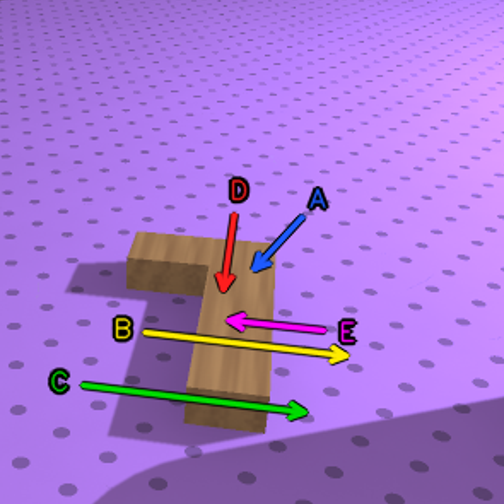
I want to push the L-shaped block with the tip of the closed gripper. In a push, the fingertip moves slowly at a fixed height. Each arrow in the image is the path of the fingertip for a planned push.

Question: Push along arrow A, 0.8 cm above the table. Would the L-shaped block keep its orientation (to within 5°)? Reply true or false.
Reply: true
